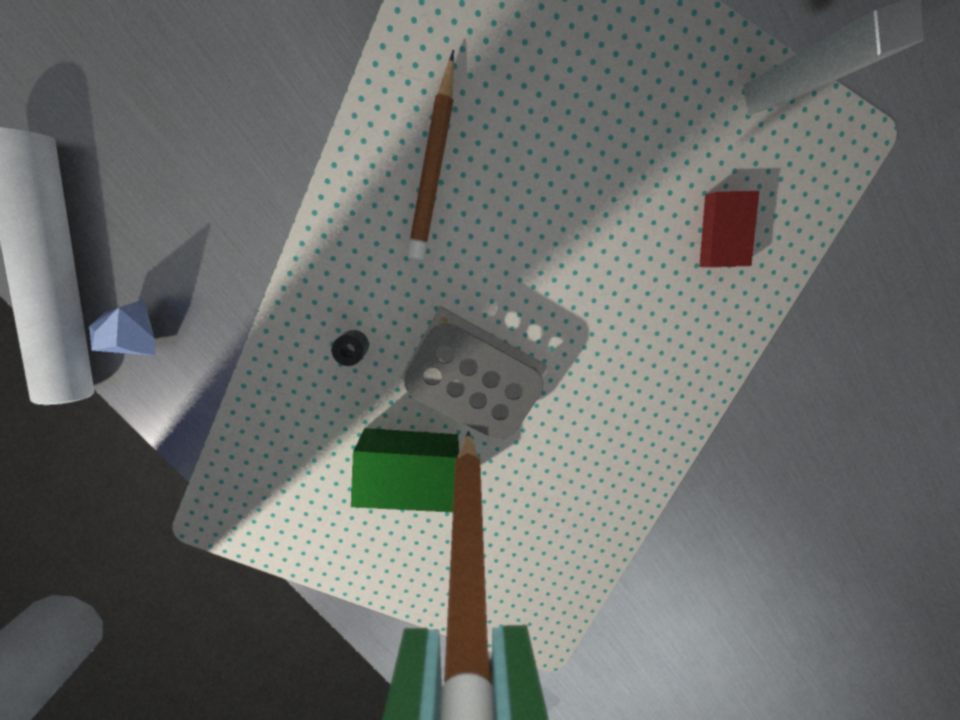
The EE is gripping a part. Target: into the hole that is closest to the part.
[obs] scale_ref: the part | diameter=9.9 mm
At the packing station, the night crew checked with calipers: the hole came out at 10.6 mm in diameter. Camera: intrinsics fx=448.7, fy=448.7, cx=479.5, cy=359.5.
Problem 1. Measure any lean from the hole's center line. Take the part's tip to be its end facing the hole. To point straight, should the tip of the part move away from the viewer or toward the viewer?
away
